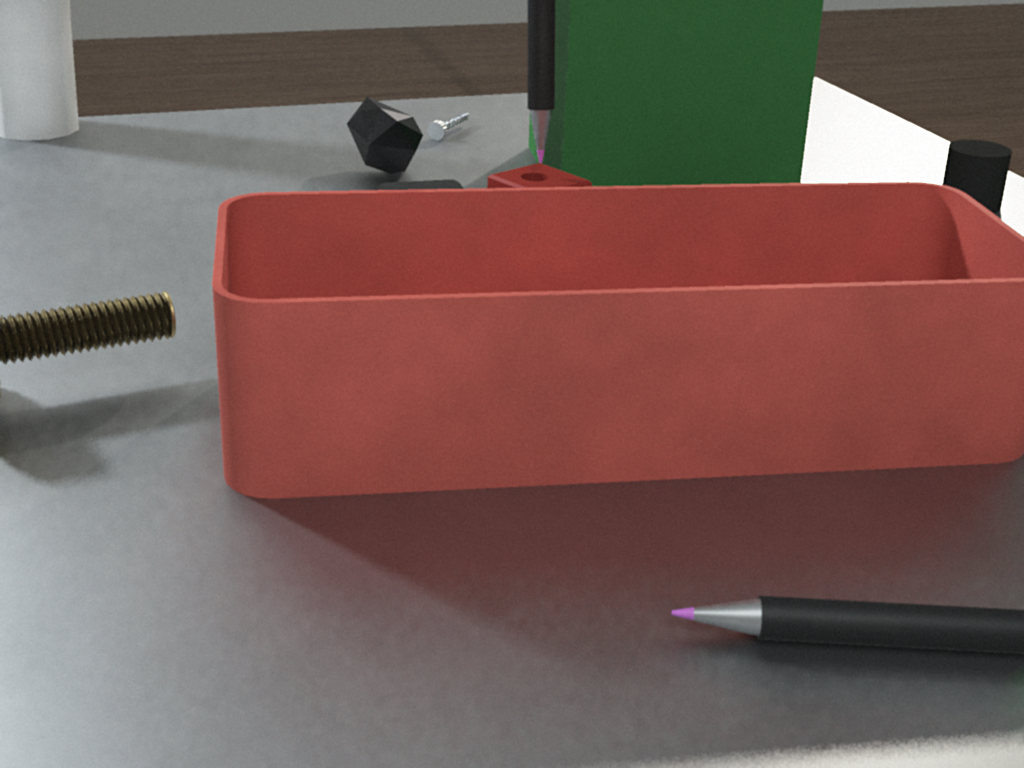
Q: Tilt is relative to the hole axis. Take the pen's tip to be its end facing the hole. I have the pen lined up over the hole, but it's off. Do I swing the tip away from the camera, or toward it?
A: Away from the camera.
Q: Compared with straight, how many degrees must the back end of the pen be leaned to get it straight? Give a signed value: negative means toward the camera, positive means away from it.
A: -6°
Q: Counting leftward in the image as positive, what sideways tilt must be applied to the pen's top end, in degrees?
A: -2°
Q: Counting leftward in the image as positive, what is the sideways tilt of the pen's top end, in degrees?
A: 2°
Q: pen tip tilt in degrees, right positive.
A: 2
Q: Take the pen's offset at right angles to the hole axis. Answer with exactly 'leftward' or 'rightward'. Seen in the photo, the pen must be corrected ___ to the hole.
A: leftward
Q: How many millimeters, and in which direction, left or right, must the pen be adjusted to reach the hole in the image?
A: 2 mm, left
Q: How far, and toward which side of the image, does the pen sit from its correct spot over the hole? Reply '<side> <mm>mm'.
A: right 2mm
